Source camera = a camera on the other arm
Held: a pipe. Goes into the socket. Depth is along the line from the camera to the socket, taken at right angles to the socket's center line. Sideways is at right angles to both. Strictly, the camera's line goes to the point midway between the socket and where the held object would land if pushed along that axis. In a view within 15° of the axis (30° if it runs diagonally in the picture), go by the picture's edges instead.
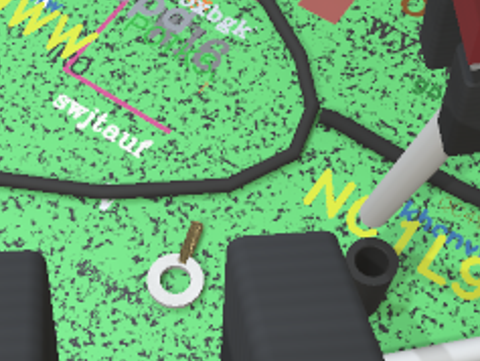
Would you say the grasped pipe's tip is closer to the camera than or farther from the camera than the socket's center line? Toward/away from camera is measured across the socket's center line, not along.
Farther
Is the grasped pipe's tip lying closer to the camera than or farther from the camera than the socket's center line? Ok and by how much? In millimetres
10.3 mm farther
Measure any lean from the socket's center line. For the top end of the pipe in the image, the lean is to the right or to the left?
right
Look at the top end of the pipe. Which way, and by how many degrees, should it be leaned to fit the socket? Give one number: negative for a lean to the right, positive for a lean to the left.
+6°
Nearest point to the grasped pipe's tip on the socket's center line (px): (378, 247)
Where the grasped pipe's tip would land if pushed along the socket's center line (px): (367, 228)
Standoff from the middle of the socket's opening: 10.3 mm
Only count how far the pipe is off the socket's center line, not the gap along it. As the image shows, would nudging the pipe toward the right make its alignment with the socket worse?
No
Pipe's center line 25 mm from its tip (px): (393, 191)
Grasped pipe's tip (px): (373, 213)
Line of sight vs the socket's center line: 27 deg
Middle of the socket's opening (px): (372, 260)
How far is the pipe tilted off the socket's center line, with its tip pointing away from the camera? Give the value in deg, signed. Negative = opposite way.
12
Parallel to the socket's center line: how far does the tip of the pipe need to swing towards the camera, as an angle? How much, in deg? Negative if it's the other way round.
12
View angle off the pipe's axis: 19 deg
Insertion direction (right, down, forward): [0.02, 0.38, 0.93]
